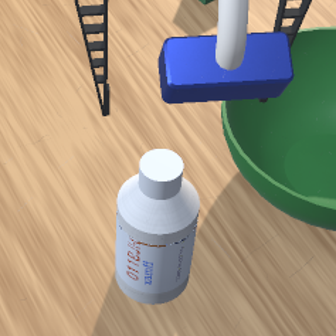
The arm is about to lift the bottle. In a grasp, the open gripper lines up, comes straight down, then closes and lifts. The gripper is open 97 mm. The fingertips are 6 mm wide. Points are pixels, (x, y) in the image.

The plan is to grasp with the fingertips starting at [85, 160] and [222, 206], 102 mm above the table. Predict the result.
It's held firmly, and lifts cleanly.
